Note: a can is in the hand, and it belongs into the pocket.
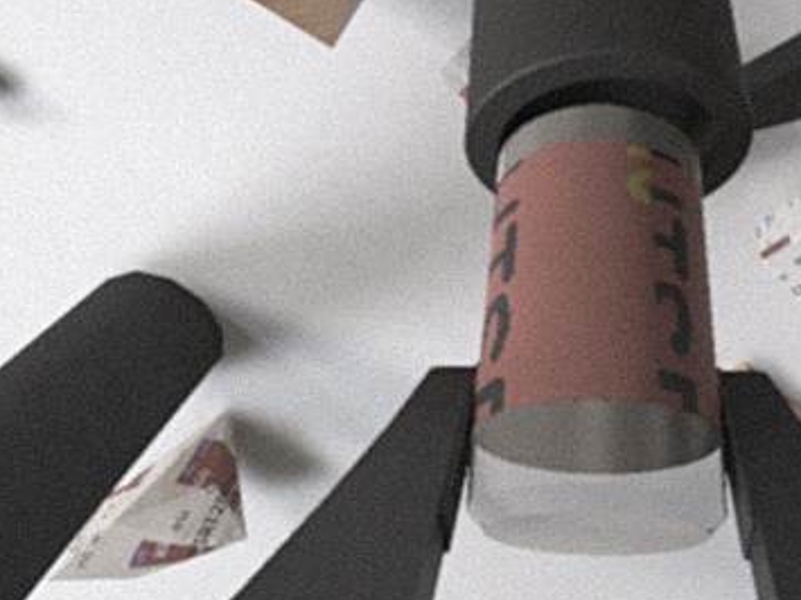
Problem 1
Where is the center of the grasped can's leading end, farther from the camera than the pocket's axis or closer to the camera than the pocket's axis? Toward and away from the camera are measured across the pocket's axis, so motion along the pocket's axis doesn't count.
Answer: closer
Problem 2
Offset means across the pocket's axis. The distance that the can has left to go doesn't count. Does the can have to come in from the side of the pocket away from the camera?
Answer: No
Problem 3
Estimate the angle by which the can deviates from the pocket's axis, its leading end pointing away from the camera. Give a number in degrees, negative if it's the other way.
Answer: 2
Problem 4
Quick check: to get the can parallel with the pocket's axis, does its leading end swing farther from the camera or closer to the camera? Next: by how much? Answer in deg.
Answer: closer, 2°
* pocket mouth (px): (608, 153)
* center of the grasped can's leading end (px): (599, 161)
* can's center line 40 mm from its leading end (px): (596, 460)
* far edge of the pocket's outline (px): (610, 211)
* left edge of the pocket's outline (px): (498, 159)
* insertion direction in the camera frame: [-0.02, -0.86, 0.52]
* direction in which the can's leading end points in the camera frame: [0.03, -0.84, 0.54]
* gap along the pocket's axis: 2.8 mm
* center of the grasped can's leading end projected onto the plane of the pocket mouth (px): (598, 145)
